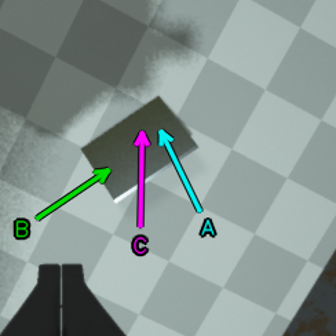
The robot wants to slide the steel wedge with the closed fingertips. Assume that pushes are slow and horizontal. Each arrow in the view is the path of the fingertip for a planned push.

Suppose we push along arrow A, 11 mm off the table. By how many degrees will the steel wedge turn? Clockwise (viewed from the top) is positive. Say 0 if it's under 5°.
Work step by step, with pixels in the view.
The push goes from [199, 210] to [161, 132].
In the view, it goes mostly up.
The center of mass is at [140, 153].
The push's line passes right of the center of mass.
Pushing up, right of the center of mass, turns it counterclockwise.
Answer: -42
